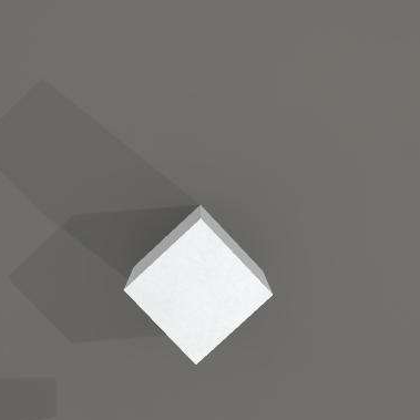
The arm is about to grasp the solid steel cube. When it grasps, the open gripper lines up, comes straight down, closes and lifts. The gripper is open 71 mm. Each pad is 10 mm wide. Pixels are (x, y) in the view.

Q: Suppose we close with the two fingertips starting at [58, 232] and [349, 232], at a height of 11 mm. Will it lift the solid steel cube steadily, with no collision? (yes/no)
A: no
